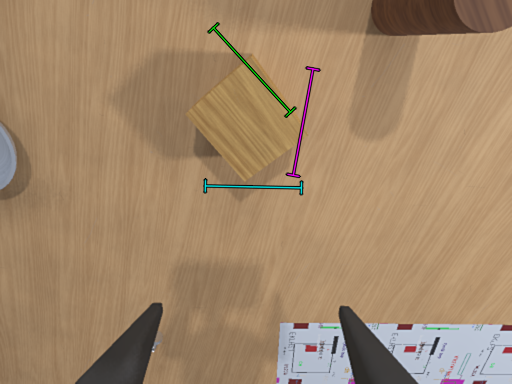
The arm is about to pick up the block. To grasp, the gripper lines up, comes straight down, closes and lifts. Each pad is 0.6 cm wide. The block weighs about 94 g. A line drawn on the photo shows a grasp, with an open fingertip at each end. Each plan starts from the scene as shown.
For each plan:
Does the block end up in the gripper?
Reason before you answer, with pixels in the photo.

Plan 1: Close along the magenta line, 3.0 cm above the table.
Open fingertips: (293, 175) and (313, 69)
Way in: clear.
The fingers overlap it by 2.3 cm from their tips.
They meet a corner or a slope.
That's too steep for friction to hold.
Answer: No

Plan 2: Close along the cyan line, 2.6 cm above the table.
Open fingertips: (205, 185) and (301, 187)
Way in: clear.
Between the pads: nothing. They close 1.3 cm to the side of it.
Answer: No
